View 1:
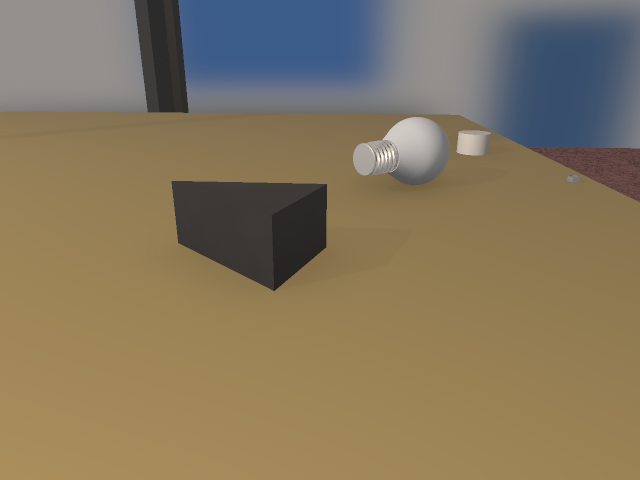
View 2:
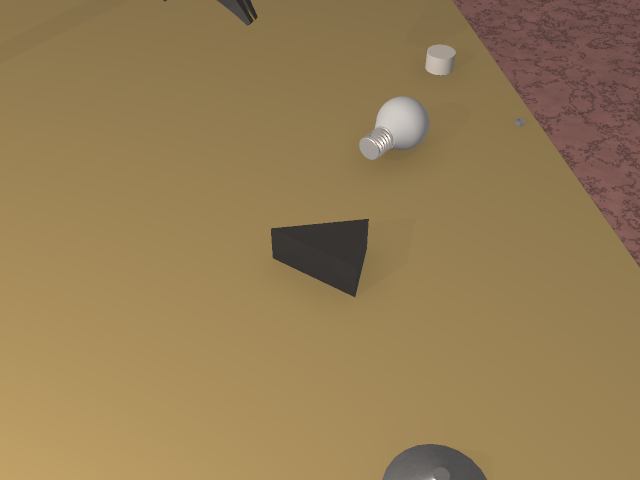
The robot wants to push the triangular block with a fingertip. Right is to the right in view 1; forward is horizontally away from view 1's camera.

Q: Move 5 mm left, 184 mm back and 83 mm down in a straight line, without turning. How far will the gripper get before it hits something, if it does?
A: All the way
